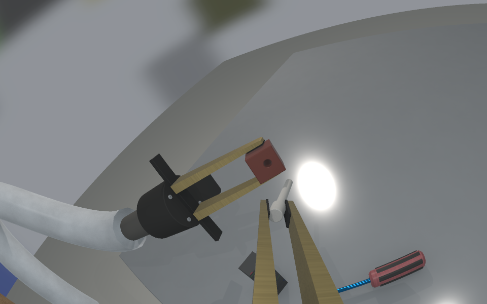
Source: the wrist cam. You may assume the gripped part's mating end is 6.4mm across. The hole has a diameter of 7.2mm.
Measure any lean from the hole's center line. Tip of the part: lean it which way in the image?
Left

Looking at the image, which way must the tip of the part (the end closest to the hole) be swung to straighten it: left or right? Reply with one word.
left

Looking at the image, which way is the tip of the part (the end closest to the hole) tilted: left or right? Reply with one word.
right

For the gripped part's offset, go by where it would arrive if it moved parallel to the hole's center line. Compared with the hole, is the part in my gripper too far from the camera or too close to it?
It's too far from the camera.

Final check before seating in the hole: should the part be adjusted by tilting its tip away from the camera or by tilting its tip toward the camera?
It should be adjusted by tilting its tip 8.6° toward the camera.

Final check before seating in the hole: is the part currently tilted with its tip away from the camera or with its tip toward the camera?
It is tilted with its tip 8.6° away from the camera.

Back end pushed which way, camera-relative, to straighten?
Away from the camera.

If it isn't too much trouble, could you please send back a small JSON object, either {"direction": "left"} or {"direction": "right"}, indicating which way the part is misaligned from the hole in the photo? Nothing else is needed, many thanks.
{"direction": "right"}
